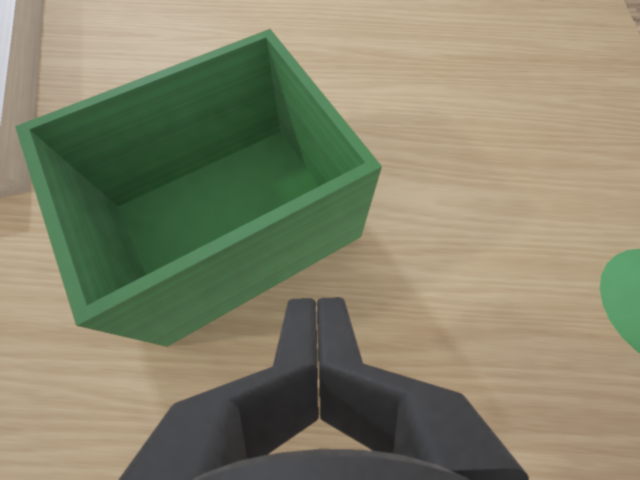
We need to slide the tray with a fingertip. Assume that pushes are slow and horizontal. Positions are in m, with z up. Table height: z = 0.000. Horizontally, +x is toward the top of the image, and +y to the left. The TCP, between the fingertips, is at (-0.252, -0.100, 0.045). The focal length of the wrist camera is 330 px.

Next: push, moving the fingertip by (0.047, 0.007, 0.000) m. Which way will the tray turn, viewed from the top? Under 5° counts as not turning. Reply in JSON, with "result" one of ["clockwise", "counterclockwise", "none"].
{"result": "counterclockwise"}

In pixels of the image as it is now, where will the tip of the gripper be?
(297, 193)

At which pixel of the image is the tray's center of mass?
(221, 197)

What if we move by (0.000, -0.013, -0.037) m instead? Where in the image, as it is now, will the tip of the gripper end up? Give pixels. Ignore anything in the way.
(348, 339)

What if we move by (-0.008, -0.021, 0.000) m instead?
(386, 350)

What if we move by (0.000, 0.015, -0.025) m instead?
(277, 335)

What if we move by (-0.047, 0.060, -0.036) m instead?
(145, 477)
